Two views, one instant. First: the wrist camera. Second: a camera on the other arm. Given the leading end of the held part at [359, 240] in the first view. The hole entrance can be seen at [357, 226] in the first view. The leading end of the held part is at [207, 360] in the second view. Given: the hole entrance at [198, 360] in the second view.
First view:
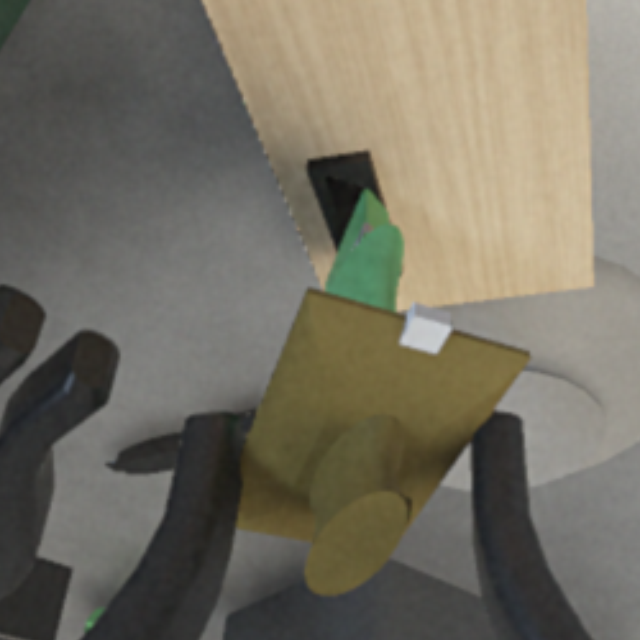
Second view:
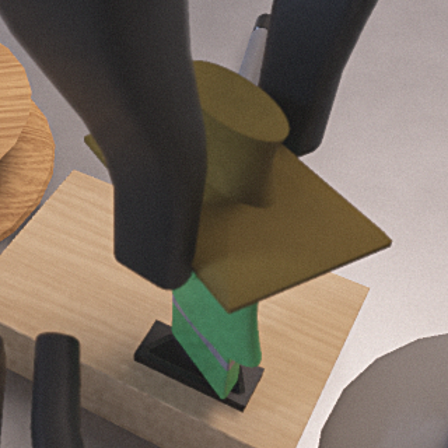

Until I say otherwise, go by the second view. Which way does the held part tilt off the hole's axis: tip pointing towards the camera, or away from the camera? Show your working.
If it were straight, the held part would be seen about 33° from end-on
It's seen about 38° from end-on
Its rear end leans 38 - 33 = 5° away from the camera, so its tip points towards the camera
Answer: towards

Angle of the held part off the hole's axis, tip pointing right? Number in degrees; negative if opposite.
+4

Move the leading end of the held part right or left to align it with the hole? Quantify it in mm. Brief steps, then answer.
Tip at [207, 360], hole at [198, 360]
Gap along the axis ≈ 1.8 mm
Pushed straight in, it lands at [206, 364]
Its miss has a component of 8.0 px right
Scale that way ≈ 4.2 px/mm
Offset = 8.0 / 4.2 = 1.9 mm
Answer: left, 1.9 mm

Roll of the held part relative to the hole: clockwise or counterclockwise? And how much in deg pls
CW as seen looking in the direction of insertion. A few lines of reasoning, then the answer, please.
Across its tip, its midline runs from [196, 365] to [218, 355]
Matched to the hole, that would run from [201, 369] to [212, 351]
So it's rolled about 34° clockwise
Answer: clockwise, 34 deg

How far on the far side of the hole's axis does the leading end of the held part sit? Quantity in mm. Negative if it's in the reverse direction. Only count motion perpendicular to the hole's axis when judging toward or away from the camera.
-0.5
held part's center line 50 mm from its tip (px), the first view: [355, 437]
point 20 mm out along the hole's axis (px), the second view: [208, 312]
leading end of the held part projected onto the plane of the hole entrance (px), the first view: [359, 234]

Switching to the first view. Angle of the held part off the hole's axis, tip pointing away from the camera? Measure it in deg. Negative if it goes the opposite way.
+7

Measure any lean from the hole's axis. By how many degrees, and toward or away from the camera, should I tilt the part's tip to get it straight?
7 degrees, toward the camera.
